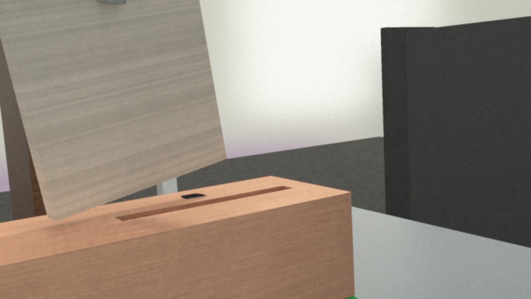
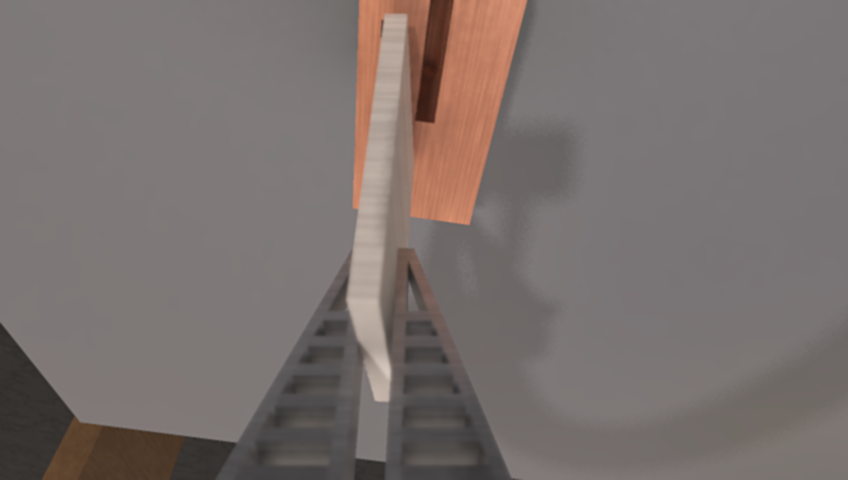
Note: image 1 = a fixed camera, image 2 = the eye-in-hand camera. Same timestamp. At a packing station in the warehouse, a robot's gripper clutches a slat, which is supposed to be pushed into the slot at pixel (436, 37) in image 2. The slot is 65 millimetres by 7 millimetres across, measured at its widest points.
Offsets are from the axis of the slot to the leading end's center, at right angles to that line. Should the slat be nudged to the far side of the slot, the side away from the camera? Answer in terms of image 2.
No

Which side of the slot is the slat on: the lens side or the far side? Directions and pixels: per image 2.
the far side

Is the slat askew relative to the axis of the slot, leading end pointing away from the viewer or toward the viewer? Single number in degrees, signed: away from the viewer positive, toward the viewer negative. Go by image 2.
-9

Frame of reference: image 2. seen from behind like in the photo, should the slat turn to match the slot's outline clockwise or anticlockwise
clockwise

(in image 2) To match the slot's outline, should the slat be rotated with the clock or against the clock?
with

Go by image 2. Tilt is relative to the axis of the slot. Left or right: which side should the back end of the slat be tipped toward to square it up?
Left

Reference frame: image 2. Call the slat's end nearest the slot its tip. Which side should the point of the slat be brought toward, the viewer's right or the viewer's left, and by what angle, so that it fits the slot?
The viewer's right, 4°
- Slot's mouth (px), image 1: [210, 201]
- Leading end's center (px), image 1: [145, 185]
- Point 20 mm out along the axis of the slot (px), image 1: [206, 143]
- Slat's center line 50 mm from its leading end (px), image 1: [112, 34]
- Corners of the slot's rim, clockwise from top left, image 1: [114, 217], [282, 185], [293, 188], [122, 221]
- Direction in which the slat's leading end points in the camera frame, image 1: [0.15, 0.96, 0.26]
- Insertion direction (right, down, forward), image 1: [0.06, 0.99, 0.13]
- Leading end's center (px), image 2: [401, 99]
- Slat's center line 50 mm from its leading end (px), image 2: [389, 227]
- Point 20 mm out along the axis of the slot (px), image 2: [431, 73]
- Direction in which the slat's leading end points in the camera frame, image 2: [0.05, -0.84, 0.54]
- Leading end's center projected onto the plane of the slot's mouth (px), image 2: [403, 87]
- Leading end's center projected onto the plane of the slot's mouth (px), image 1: [147, 207]

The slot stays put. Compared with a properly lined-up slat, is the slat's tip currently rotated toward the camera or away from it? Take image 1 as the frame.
The tip is rotated 7° away from the camera.

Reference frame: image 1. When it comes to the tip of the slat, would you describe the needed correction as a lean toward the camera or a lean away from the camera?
Toward
